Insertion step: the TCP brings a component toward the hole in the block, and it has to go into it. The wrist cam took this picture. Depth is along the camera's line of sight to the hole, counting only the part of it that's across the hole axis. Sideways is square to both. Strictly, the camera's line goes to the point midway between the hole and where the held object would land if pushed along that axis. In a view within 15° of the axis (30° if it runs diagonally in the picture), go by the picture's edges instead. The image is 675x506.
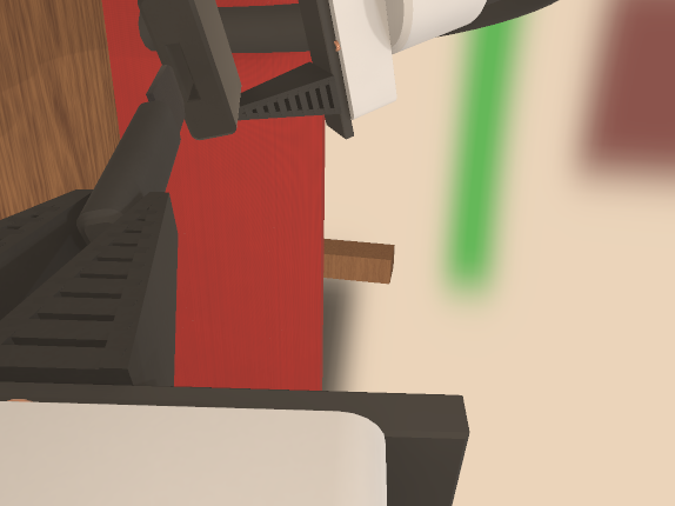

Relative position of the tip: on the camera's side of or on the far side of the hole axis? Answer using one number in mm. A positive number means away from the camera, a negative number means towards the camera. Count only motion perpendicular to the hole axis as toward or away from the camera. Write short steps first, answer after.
Tip at (176, 84), hole at (183, 73)
Gap along the axis ≈ 6.4 mm
Pushed straight in, it lands at (179, 78)
Its miss has a component of 6.0 px away from the camera
Scale that way ≈ 2.38 px/mm
Offset = 6.0 / 2.38 = 2.5 mm
So: +2.5
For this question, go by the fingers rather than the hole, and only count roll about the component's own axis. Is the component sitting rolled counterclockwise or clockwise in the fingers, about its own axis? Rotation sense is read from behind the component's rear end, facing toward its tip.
counterclockwise
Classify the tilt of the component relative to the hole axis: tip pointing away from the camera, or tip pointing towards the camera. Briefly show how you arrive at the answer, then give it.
If it were straight, the component would be seen about 24° from end-on
It's seen about 20° from end-on
Its rear end leans 24 - 20 = 4° towards the camera, so its tip points away from the camera
So: away
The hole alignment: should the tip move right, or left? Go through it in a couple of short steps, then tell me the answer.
Tip at (176, 84), hole at (183, 73)
Gap along the axis ≈ 6.4 mm
Pushed straight in, it lands at (179, 78)
Its miss has a component of 2.5 px left
Scale that way ≈ 2.83 px/mm
Offset = 2.5 / 2.83 = 0.9 mm
So: right
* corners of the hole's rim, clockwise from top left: (166, 46), (178, 44), (199, 98), (187, 100)
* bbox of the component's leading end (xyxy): [169, 67, 183, 101]
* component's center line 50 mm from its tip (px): (154, 138)
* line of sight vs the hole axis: 23°
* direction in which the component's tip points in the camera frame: [-0.17, -0.57, 0.80]
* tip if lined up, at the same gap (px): (181, 79)
